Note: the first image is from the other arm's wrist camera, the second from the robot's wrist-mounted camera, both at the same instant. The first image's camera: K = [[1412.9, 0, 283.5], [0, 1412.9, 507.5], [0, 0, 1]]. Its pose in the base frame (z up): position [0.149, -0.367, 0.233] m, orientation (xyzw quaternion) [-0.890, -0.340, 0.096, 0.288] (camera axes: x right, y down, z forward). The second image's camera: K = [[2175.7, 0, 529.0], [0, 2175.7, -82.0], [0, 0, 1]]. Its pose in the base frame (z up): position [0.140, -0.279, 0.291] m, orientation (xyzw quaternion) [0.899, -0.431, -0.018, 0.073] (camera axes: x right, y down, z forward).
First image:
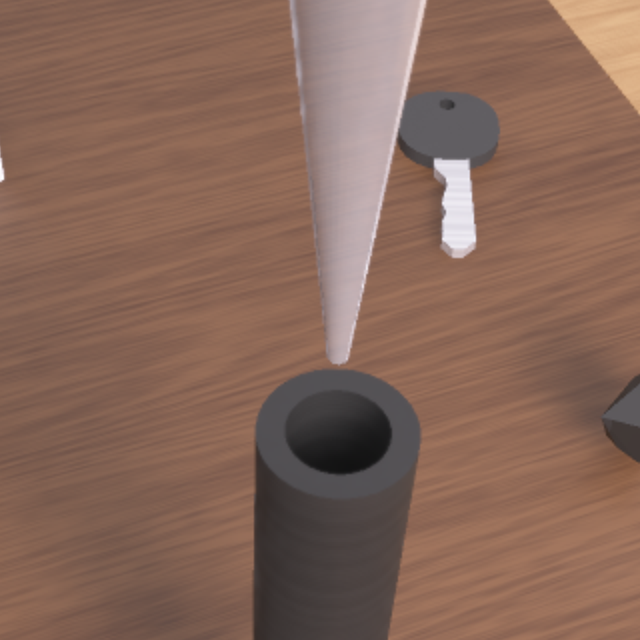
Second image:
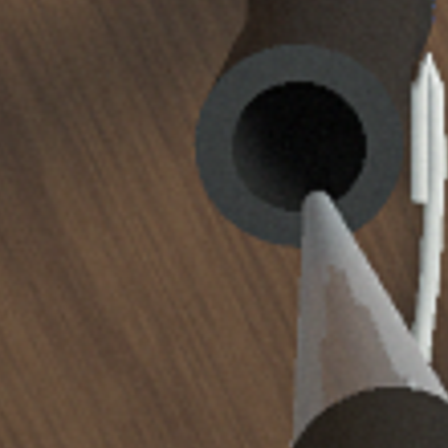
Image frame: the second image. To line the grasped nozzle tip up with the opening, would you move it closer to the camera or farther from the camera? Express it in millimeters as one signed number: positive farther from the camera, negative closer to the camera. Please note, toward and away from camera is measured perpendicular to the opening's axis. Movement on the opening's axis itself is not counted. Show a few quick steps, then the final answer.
The second image: tip at [317, 205], opening at [299, 146]
The first image: tip at [337, 355], opening at [338, 431]
Let g be the gap along the axis, d the offset away from the second image's camera, and s the offset to the right in the second image
s ≈ 2.5 mm
In the second image it looks 3.7 mm out along the axis: 0.26 g + 0.97 d - 0.03 s = 3.7
In the first image it looks 6.8 mm out along the axis: 0.62 g + 0.17 d - 0.76 s = 6.8
Solving: g = 14.0 mm, d = 0.1 mm
Answer: -0.1
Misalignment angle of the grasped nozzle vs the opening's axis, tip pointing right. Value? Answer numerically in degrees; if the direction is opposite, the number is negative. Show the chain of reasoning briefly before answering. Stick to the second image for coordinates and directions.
Tip at [317, 205]
30 mm back along its center line: [354, 353]
If it were straight, that would be at [284, 345]
The difference has a component of 70.2 px right
At about 16.85 px/mm, that's 70.2 / 16.85 = 4.2 mm
Its rear end leans asin(4.2 / 30) = 8° that way, so its tip points left
Answer: -8
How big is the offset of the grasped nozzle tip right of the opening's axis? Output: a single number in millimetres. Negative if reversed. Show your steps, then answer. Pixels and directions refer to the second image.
Tip at [317, 205], opening at [299, 146]
Gap along the axis ≈ 14.0 mm
Pushed straight in, it lands at [328, 156]
Its miss has a component of 31.3 px right
Scale that way ≈ 12.66 px/mm
Offset = 31.3 / 12.66 = 2.5 mm
Answer: 2.5
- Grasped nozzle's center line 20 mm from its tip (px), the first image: [345, 212]
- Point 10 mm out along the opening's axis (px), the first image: [344, 365]
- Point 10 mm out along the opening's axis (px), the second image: [289, 180]
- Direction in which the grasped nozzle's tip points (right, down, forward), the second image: [-0.17, -0.17, 0.97]
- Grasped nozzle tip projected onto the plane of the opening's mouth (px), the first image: [329, 449]
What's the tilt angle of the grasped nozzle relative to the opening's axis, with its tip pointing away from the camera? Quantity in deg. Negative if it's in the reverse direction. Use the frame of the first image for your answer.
8
